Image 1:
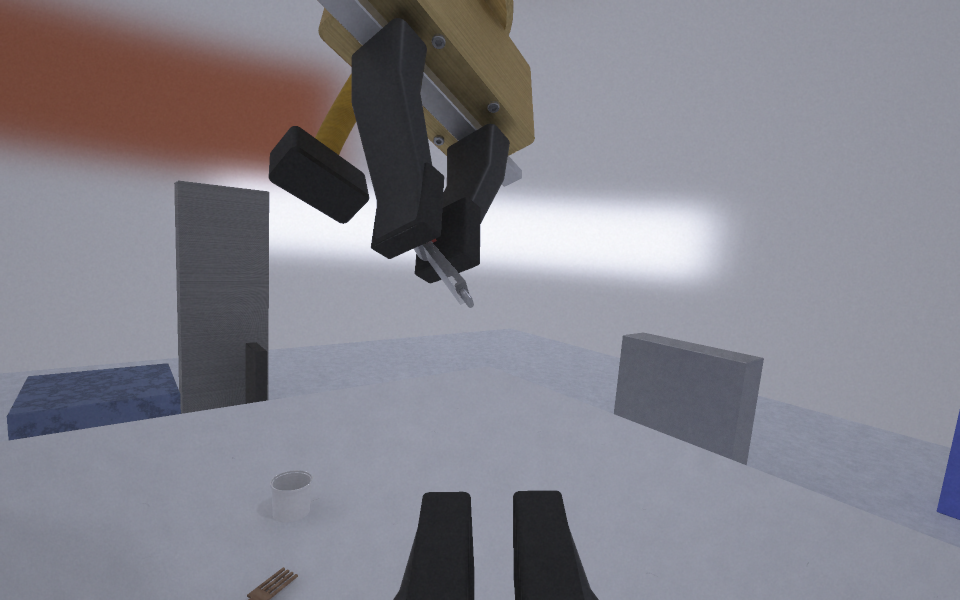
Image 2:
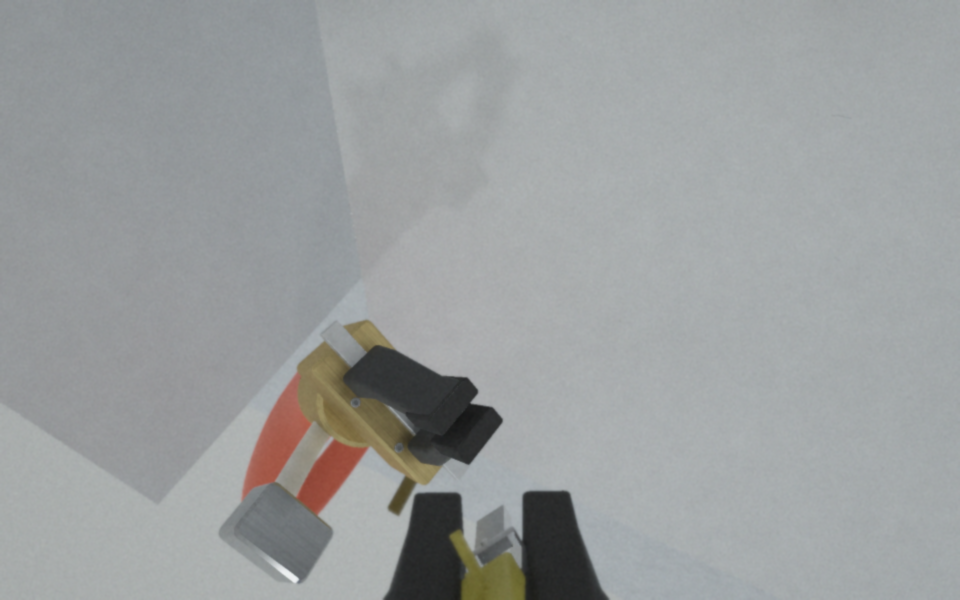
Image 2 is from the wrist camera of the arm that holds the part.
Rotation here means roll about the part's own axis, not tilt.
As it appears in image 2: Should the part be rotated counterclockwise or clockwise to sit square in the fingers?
Clockwise
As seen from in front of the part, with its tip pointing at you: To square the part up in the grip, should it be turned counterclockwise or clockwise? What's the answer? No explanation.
Counterclockwise
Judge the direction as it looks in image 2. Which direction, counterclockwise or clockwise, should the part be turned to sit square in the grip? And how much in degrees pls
Clockwise, 30 deg
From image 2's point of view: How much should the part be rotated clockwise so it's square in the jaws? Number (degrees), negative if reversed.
30
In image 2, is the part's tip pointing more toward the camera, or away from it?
Away
